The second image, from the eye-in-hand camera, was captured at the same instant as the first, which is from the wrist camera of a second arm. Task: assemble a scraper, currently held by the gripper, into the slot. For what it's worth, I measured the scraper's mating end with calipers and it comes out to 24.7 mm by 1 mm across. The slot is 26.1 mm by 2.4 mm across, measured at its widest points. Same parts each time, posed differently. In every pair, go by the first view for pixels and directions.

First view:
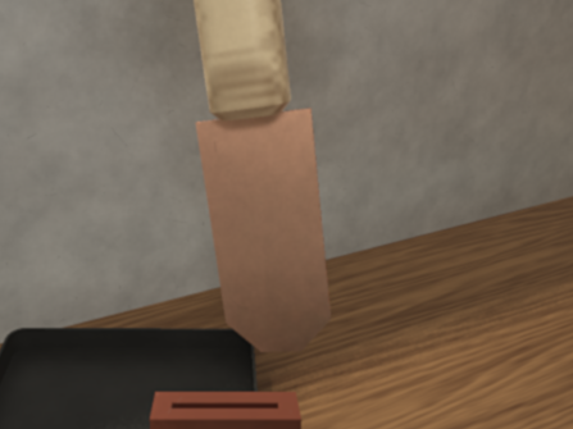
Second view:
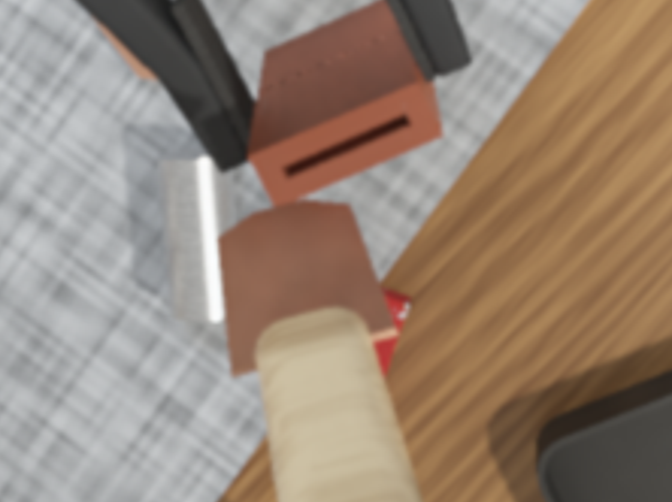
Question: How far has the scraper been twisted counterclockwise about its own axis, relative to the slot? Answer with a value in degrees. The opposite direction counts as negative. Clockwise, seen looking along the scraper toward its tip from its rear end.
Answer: -13
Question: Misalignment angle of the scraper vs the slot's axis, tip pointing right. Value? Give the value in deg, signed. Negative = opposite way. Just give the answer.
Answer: 8
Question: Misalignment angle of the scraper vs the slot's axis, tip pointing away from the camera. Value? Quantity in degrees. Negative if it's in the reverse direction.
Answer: 0
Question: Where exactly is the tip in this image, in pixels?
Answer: (281, 351)
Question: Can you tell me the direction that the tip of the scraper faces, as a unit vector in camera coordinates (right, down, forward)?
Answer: [0.14, 0.95, 0.29]
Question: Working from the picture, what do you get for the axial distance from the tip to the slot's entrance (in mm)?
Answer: 15.0

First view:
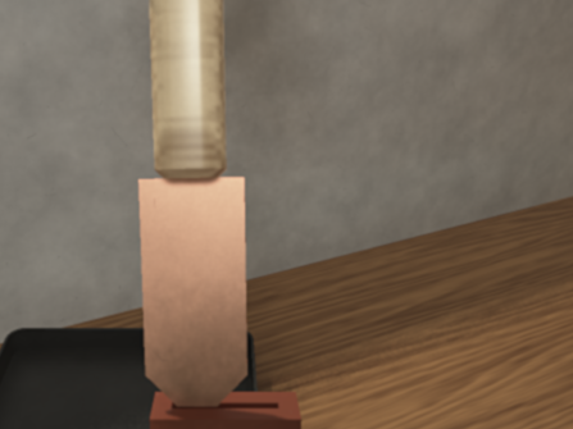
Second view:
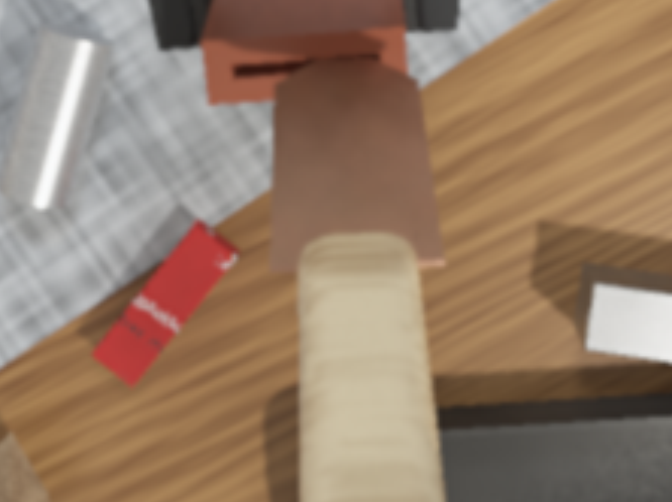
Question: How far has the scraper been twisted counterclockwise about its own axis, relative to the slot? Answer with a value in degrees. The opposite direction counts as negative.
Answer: -3
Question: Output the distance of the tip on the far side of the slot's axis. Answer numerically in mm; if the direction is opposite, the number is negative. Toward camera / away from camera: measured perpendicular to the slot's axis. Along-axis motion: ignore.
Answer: -0.8
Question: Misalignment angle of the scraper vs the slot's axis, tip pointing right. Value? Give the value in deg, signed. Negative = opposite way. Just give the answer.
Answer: 1
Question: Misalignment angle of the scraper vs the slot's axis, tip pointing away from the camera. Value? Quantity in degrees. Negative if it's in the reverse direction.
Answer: -12
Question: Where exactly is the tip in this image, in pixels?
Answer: (197, 406)
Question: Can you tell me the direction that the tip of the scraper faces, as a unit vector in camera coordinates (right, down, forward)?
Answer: [0.02, 0.99, 0.11]
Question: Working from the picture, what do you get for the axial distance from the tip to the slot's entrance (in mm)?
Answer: 0.3

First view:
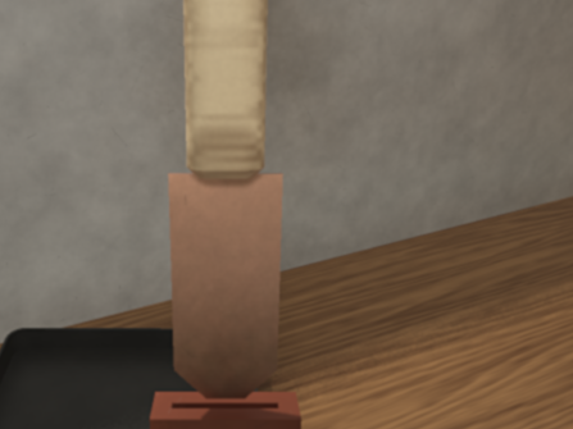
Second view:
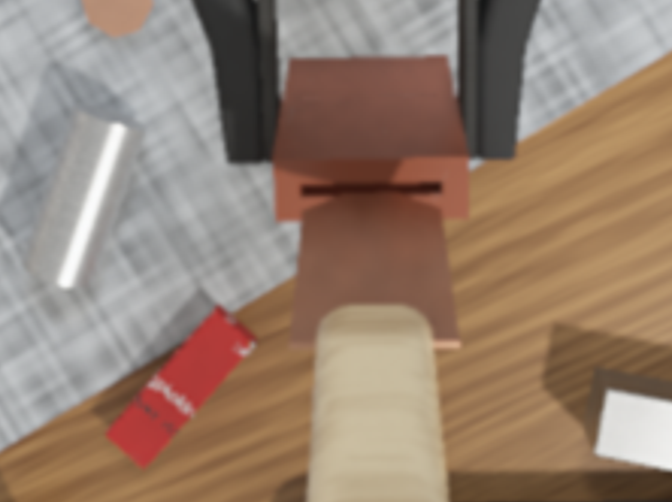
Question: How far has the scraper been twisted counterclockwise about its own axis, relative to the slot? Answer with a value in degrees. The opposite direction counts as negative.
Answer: 0
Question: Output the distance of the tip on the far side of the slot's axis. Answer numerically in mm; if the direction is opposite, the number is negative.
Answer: 0.0
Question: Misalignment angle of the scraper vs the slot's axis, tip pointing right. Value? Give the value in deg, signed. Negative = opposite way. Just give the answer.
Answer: 0
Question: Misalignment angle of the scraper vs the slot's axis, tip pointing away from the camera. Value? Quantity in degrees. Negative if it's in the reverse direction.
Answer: 0
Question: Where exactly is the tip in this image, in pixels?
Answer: (225, 398)
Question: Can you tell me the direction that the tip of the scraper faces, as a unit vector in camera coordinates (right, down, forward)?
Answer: [0.00, 0.95, 0.31]
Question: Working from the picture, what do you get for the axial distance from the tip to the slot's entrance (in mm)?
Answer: 2.1
